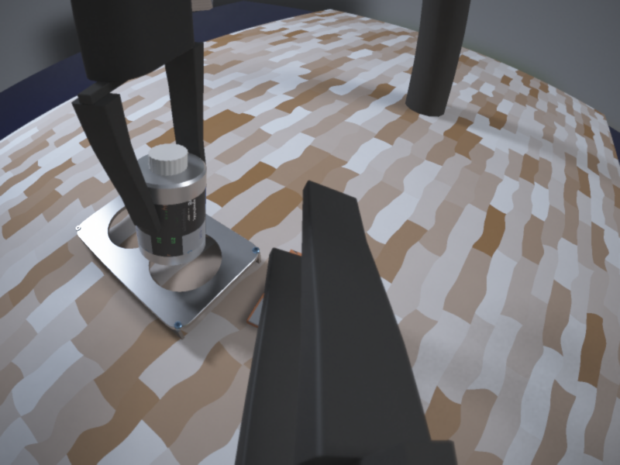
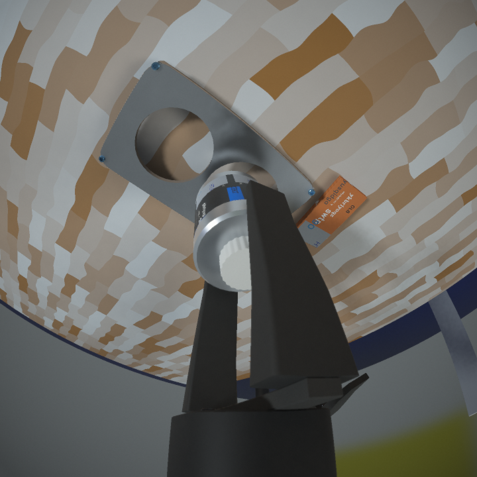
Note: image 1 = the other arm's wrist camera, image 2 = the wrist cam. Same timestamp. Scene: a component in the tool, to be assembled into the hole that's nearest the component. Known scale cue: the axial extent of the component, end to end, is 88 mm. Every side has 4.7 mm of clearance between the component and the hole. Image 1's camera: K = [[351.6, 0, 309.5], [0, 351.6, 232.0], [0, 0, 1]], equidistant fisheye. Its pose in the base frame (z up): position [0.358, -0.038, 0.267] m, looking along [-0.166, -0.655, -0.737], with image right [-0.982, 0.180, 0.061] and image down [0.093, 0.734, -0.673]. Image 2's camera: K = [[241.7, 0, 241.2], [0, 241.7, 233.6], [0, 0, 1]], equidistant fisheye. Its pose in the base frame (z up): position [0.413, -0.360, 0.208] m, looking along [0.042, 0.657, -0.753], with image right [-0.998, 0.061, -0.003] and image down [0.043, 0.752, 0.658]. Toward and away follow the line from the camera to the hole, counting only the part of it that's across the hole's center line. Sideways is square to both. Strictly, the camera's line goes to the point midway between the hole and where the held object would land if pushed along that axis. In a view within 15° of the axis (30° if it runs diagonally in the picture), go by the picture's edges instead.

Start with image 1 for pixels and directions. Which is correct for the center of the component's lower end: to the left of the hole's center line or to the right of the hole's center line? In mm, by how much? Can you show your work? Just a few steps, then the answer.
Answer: Leading end at (172, 243), hole at (184, 259)
Gap along the axis ≈ 18.2 mm
Pushed straight in, it lands at (176, 256)
Its miss has a component of 6.6 px to the left
Scale that way ≈ 1.07 px/mm
Offset = 6.6 / 1.07 = 6.2 mm
Final answer: left, 6.2 mm

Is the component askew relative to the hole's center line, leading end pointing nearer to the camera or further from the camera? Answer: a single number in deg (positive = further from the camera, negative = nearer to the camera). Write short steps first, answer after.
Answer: If it were straight, the component would be seen about 44° from end-on
It's seen about 50° from end-on
Its back end leans 50 - 44 = 6° further from the camera, so its leading end points nearer to the camera
Final answer: -6

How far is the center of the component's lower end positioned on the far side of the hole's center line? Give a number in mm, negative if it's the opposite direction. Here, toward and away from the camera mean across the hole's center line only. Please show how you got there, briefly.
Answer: Image 1: leading end at (172, 243), hole at (184, 259)
Image 2: leading end at (231, 203), hole at (240, 196)
Let g be the gap along the axis, d the offset away from image 1's camera, and s the offset to the right in image 1
s ≈ -6.1 mm
In image 1 it looks 16.7 mm out along the axis: 0.65 g + 0.76 d + 0.01 s = 16.7
In image 2 it looks 6.5 mm out along the axis: 0.53 g - 0.78 d - 0.32 s = 6.5
Solving: g = 18.2 mm, d = 6.5 mm
Final answer: 6.5

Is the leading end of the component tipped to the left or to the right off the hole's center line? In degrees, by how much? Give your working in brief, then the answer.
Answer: Leading end at (172, 243)
50 mm back along its center line: (169, 195)
If it were straight, that would be at (158, 201)
The difference has a component of 12.2 px to the right
At about 1.24 px/mm, that's 12.2 / 1.24 = 9.8 mm
Its back end leans asin(9.8 / 50) = 11° that way, so its leading end points to the left
Final answer: left, 11 degrees

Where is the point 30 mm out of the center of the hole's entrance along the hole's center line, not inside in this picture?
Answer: (177, 237)

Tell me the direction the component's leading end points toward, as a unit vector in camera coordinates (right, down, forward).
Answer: [-0.18, 0.79, 0.59]

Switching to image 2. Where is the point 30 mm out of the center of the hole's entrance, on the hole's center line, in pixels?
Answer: (240, 215)

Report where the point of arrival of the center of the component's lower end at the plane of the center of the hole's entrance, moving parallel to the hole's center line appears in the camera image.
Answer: (231, 192)

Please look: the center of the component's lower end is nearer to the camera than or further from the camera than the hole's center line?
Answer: nearer

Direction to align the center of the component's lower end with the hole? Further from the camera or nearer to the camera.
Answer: further

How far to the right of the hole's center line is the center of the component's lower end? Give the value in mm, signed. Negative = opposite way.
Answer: -8.3

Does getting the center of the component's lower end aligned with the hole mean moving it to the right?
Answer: yes
